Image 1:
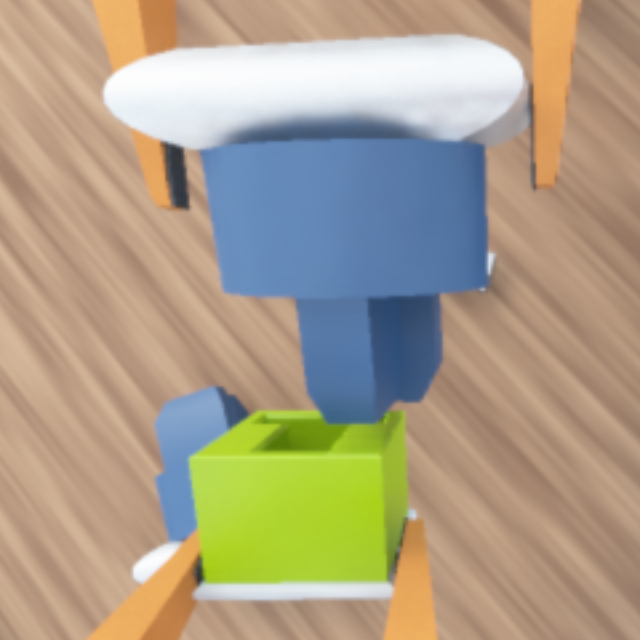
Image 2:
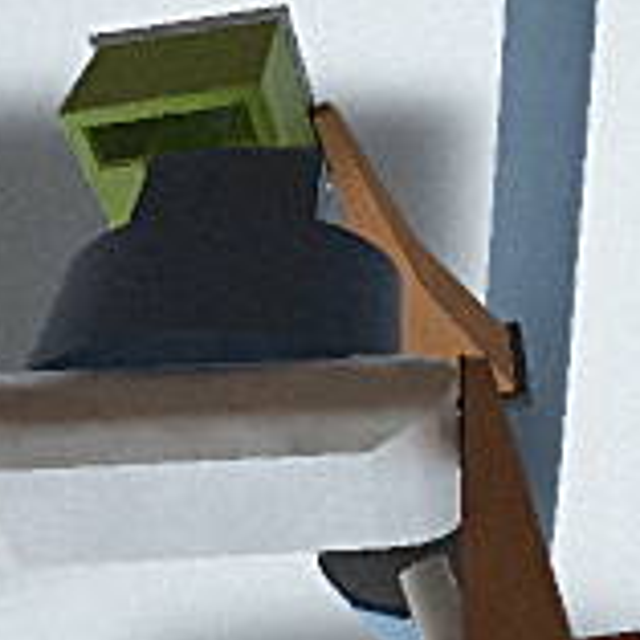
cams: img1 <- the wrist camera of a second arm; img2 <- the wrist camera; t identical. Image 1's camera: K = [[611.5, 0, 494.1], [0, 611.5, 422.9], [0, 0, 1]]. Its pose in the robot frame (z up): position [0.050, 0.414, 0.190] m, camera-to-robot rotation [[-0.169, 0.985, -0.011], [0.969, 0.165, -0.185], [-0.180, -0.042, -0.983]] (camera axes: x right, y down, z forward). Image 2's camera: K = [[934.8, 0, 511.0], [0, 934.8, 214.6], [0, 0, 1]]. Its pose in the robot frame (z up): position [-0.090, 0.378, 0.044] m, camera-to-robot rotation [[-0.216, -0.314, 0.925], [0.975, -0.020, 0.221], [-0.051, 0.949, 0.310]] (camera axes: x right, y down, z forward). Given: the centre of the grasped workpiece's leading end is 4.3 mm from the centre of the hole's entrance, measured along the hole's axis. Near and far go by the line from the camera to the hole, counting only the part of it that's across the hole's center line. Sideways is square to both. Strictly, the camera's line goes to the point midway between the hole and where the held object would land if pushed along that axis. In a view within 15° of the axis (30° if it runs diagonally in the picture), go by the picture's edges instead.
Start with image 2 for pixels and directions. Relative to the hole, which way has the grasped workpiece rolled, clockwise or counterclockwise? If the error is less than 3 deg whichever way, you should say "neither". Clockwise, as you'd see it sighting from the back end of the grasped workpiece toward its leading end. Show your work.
Across its leading end, its midline runs from (200, 195) to (316, 191)
Matched to the hole, that would run from (202, 201) to (314, 185)
So it's rolled about 8° clockwise
So: clockwise
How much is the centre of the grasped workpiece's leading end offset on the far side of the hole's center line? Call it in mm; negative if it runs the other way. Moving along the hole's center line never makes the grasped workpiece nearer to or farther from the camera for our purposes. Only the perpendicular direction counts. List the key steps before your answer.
Image 2: leading end at (258, 193), hole at (192, 183)
Image 1: leading end at (367, 408), hole at (310, 430)
Let g be the gap along the axis, d the offset away from image 2's camera, and s the offset to the right in image 2
s ≈ 9.7 mm
In image 2 it looks -1.6 mm out along the axis: 0.59 g + 0.81 d - 0.04 s = -1.6
In image 1 it looks 3.1 mm out along the axis: 0.97 g - 0.18 d - 0.19 s = 3.1
Solving: g = 4.2 mm, d = -4.6 mm
So: -4.6
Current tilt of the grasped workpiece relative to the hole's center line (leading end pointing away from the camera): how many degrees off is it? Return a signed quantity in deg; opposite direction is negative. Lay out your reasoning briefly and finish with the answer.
Leading end at (258, 193)
50 mm back along its center line: (195, 474)
If it were straight, that would be at (195, 454)
The difference has a component of 20.6 px away from the camera
At about 6.11 px/mm, that's 20.6 / 6.11 = 3.4 mm
Its back end leans asin(3.4 / 50) = 4° that way, so its leading end points towards the camera
So: -4
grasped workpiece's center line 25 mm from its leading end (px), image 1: (354, 263)
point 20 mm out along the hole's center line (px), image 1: (301, 318)
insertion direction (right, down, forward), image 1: [0.00, 0.97, 0.26]
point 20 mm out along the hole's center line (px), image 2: (164, 264)
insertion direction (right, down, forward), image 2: [-0.08, -0.58, 0.81]
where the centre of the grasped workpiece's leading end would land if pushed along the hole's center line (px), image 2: (262, 177)
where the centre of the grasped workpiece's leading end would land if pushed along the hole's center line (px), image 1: (368, 431)
